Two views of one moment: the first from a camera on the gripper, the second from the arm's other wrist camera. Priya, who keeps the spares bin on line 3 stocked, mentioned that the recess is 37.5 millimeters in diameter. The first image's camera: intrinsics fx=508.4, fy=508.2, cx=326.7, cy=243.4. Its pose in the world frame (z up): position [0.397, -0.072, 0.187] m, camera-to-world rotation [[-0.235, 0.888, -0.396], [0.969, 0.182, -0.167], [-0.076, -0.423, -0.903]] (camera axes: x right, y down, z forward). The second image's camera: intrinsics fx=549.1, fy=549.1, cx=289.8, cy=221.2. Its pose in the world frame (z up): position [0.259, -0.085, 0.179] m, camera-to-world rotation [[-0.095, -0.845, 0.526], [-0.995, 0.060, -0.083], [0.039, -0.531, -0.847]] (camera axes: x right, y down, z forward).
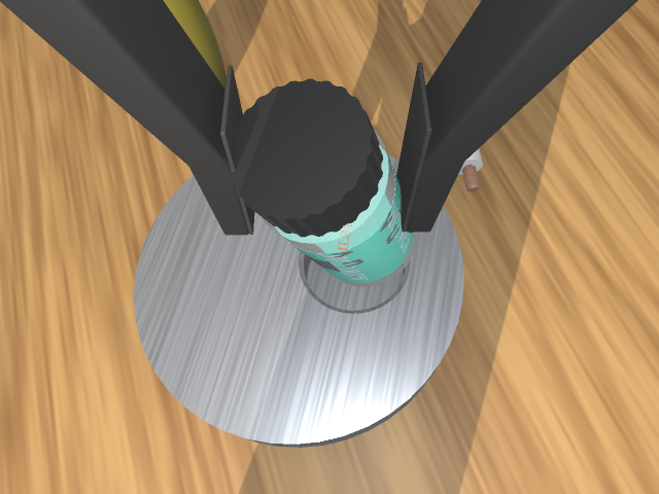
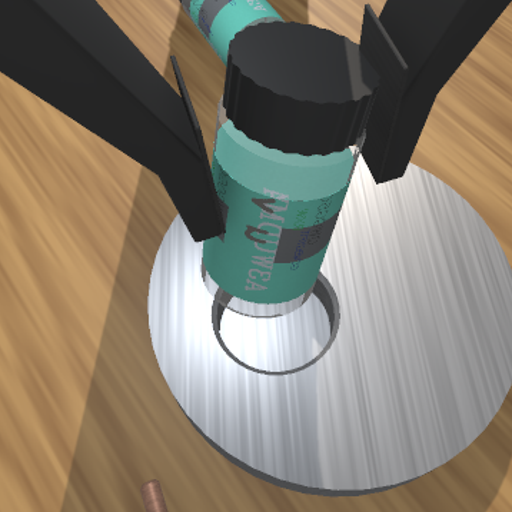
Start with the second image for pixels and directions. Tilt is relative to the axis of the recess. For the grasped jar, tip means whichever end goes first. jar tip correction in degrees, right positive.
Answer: 8

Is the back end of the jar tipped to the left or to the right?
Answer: right

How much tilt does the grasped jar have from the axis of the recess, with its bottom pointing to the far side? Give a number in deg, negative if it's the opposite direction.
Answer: -12

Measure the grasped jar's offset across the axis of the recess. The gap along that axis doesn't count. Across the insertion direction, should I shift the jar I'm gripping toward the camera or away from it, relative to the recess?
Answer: I should shift it toward the camera.

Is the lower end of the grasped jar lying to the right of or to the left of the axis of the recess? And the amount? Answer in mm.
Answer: Left, 6 mm

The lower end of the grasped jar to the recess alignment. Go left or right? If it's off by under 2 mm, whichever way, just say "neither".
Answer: Right
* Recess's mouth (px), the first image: [353, 259]
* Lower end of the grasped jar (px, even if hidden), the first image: [367, 238]
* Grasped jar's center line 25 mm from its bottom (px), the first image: [348, 214]
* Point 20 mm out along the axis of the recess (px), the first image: [352, 235]
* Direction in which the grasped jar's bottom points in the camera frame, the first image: [0.28, 0.26, 0.92]
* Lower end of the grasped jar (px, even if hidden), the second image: [257, 274]
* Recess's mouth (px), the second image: [276, 311]
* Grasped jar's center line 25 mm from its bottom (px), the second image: [271, 211]
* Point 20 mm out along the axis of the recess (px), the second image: [277, 283]
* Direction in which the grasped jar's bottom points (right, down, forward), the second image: [-0.18, 0.69, 0.70]
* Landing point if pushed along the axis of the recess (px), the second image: [258, 307]
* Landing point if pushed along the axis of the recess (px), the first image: [367, 266]
